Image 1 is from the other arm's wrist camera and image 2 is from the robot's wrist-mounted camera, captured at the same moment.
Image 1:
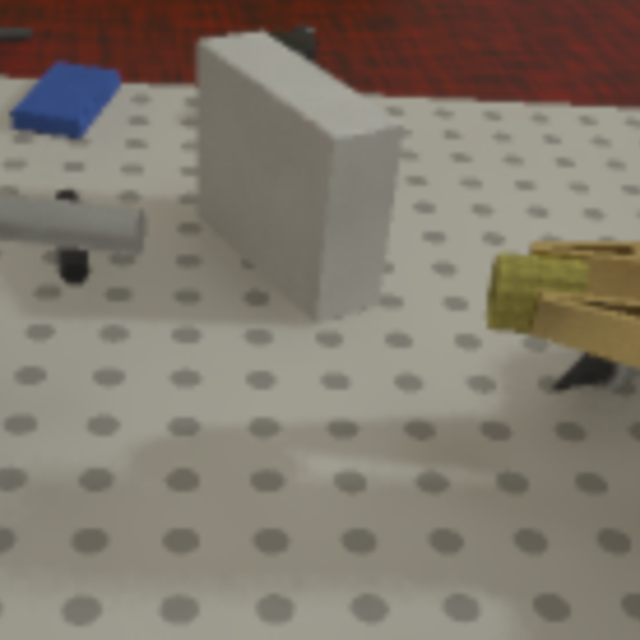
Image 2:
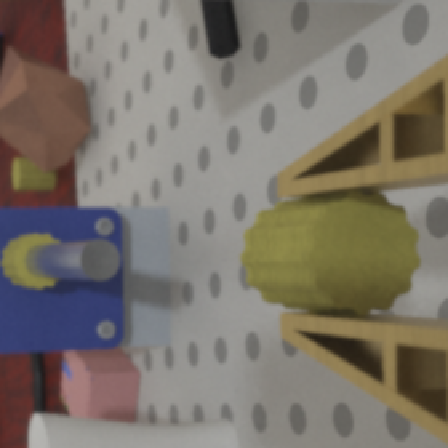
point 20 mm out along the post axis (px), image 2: (136, 259)
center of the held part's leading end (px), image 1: (492, 291)

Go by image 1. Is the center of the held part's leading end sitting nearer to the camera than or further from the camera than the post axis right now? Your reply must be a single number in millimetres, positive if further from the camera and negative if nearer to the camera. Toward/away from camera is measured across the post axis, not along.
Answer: 2.3

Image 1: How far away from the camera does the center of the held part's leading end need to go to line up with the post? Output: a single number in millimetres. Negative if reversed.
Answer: -2.3
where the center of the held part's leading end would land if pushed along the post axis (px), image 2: (119, 258)
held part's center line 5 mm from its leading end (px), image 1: (520, 294)
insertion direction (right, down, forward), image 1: [-0.99, -0.11, 0.01]
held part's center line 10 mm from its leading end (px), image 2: (335, 253)
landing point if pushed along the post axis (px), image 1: (141, 251)
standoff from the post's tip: 64.4 mm
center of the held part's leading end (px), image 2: (290, 254)
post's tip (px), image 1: (140, 232)
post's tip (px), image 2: (100, 259)
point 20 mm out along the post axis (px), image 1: (251, 244)
